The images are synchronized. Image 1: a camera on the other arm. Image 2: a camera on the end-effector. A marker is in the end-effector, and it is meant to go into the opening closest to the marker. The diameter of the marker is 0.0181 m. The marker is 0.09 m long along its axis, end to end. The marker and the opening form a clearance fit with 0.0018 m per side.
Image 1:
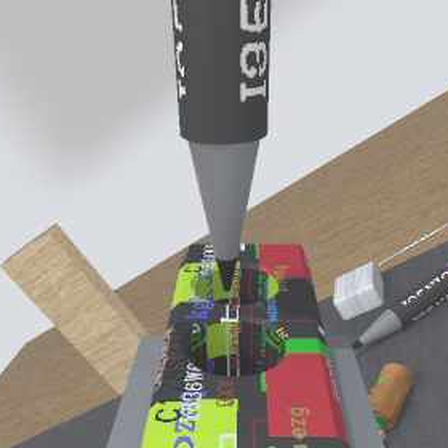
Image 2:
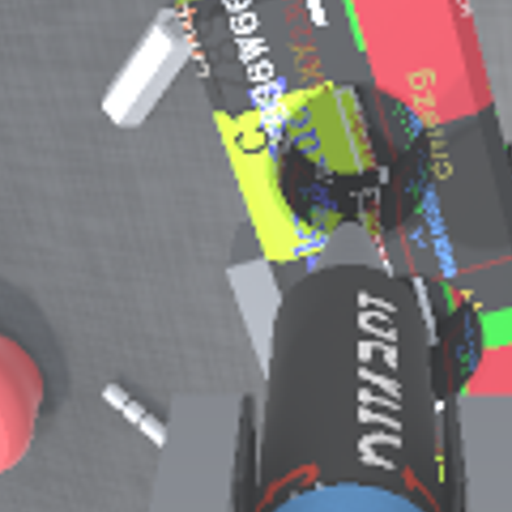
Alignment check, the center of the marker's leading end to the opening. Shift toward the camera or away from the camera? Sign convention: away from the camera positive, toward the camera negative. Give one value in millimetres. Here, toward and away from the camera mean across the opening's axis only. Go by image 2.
-6.3
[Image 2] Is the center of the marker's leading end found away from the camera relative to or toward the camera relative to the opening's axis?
Away
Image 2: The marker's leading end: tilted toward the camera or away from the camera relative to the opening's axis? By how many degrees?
0°
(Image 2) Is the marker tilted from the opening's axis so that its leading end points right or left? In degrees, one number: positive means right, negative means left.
0
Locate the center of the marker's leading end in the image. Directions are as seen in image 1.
(227, 289)
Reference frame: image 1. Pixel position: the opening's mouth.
(236, 282)
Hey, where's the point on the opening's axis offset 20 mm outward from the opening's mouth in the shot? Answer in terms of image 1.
(236, 205)
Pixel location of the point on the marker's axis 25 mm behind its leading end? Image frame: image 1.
(224, 187)
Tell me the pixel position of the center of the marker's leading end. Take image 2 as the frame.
(349, 214)
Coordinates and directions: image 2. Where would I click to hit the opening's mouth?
(354, 168)
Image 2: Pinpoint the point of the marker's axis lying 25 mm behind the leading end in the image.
(349, 293)
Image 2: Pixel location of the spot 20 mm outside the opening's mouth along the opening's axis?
(353, 226)
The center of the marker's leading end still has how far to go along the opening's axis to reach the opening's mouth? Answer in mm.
1.0 mm
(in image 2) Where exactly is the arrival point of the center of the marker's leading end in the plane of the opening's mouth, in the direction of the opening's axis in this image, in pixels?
(349, 211)
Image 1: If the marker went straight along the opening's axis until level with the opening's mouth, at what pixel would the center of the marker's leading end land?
(227, 293)
